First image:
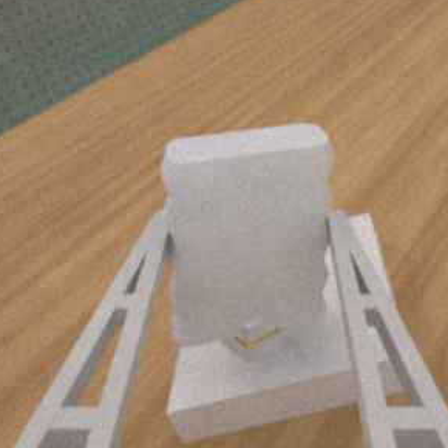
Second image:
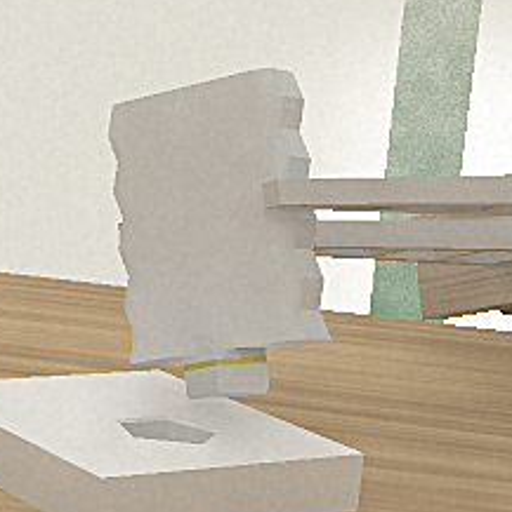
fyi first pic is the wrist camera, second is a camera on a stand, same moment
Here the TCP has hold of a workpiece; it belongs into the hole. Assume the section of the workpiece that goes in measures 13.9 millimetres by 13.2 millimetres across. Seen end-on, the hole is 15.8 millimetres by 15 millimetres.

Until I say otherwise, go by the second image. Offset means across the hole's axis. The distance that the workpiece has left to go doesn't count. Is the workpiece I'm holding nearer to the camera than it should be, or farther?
It's farther than it should be.
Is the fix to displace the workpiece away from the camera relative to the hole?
No
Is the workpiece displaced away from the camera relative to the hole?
Yes
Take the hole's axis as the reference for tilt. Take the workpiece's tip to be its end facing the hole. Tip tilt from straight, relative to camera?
16° toward the camera.
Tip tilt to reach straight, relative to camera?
16° away from the camera.
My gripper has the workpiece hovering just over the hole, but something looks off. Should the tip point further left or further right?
Further left.
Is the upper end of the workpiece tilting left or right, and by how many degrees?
Left, 12 degrees
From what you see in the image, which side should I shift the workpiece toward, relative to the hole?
The left
